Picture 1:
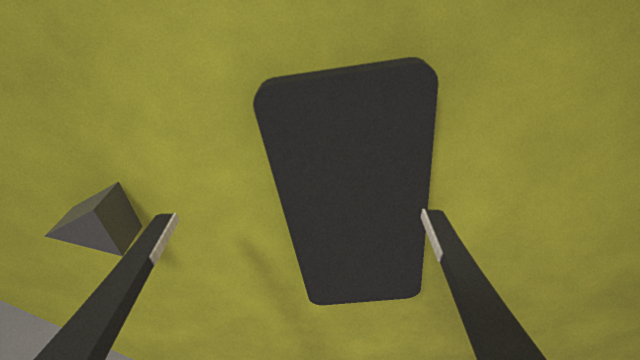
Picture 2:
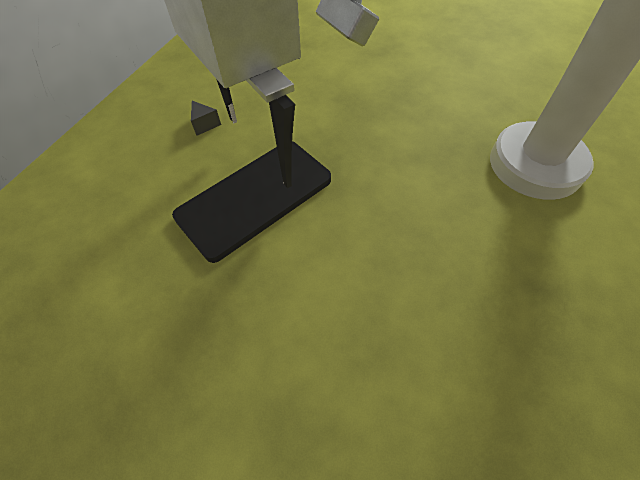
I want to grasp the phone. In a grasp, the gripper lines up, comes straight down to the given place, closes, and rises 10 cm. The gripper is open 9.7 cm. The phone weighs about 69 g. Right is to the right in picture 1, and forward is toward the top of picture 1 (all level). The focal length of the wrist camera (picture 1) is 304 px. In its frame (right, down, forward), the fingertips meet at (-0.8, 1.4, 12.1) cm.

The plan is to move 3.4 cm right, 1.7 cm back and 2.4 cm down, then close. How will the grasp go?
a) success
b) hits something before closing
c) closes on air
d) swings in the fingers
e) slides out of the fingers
a
